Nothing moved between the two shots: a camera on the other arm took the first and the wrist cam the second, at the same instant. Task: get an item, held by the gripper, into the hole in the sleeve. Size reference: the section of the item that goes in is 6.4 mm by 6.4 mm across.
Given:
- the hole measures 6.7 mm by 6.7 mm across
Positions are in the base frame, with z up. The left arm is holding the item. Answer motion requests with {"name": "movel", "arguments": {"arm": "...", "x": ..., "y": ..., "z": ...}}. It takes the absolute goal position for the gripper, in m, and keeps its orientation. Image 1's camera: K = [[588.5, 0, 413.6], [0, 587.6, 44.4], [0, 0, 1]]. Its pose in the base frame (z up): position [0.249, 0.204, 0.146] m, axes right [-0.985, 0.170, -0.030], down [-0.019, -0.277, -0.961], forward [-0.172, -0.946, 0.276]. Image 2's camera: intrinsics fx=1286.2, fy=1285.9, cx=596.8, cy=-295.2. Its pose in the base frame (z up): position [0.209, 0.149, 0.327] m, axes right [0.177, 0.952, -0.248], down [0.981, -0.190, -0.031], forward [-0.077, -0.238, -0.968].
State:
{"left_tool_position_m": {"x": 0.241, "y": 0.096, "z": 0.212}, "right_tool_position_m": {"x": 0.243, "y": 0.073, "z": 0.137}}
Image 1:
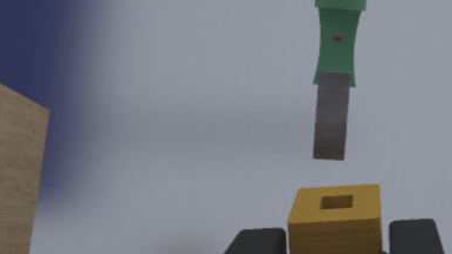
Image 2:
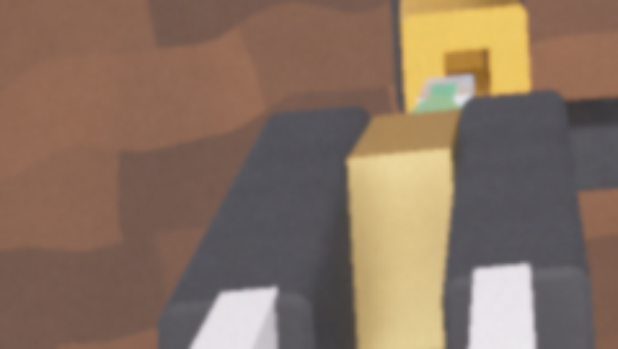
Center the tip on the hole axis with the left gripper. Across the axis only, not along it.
{"name": "movel", "arguments": {"arm": "left", "x": 0.240, "y": 0.099, "z": 0.211}}
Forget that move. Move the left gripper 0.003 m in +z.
{"name": "movel", "arguments": {"arm": "left", "x": 0.241, "y": 0.096, "z": 0.215}}
